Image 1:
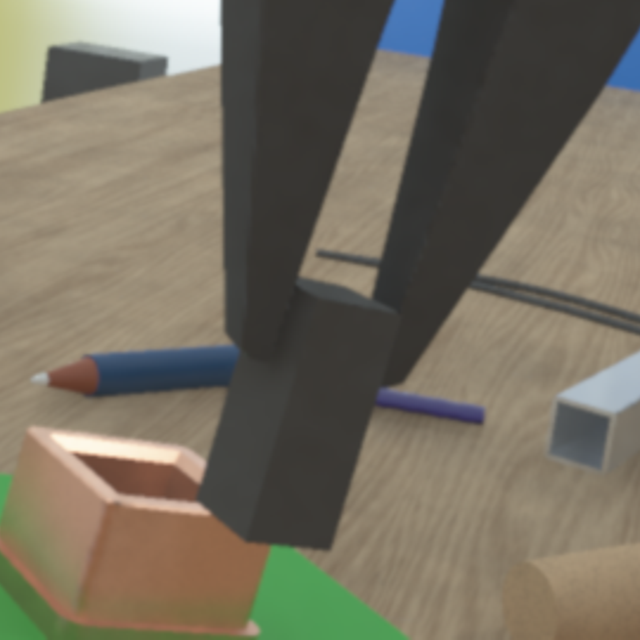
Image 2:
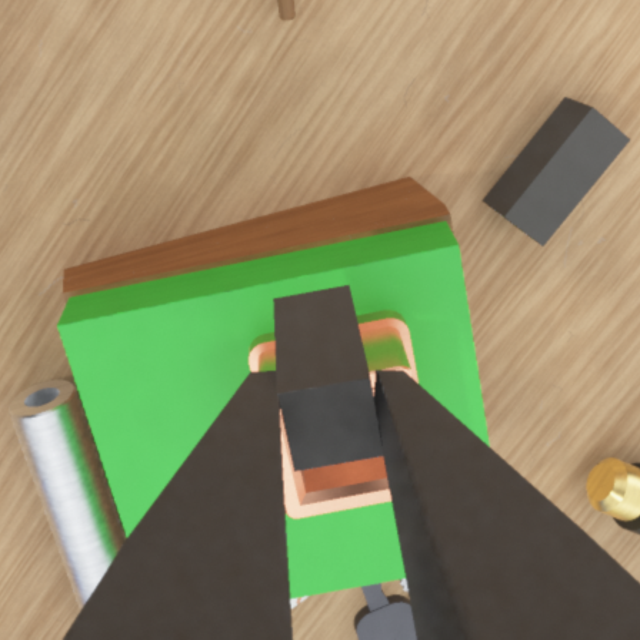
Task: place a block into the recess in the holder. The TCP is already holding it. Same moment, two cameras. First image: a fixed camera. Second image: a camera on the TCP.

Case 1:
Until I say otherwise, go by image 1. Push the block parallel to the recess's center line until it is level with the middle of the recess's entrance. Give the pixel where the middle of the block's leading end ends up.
[254, 552]
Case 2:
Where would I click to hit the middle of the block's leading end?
[261, 526]
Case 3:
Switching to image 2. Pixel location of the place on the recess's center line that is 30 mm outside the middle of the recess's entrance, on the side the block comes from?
[362, 540]
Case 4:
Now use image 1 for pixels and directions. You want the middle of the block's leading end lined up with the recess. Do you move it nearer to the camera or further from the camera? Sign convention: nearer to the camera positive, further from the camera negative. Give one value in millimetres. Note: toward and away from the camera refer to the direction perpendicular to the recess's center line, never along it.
-25.4
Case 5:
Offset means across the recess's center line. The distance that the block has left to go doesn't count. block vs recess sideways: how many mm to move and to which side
18.5 mm, left
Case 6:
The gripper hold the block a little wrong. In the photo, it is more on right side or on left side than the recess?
Right side
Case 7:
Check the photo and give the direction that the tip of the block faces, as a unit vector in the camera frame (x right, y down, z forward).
[-0.28, 0.96, 0.02]
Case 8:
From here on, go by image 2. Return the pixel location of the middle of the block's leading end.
[317, 325]
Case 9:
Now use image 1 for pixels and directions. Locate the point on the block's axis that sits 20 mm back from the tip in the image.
[301, 395]
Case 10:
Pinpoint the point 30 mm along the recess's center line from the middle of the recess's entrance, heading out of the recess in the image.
[204, 294]
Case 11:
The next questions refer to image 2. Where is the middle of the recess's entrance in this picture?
[347, 445]
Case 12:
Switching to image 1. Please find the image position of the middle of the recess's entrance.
[151, 471]
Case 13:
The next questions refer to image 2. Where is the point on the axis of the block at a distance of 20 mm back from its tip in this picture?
[324, 376]
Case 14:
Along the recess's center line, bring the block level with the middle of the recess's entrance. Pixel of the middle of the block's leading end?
[316, 316]
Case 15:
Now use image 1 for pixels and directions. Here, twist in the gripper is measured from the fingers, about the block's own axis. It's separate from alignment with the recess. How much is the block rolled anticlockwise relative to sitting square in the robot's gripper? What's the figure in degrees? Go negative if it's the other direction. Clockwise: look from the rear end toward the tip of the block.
+11
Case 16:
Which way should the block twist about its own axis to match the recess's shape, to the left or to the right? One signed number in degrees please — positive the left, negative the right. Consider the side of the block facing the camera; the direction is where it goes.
-1
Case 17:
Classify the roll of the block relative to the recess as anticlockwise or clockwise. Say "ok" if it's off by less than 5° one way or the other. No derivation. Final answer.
ok
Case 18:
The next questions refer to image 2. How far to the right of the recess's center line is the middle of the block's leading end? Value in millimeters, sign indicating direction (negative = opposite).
-2.3
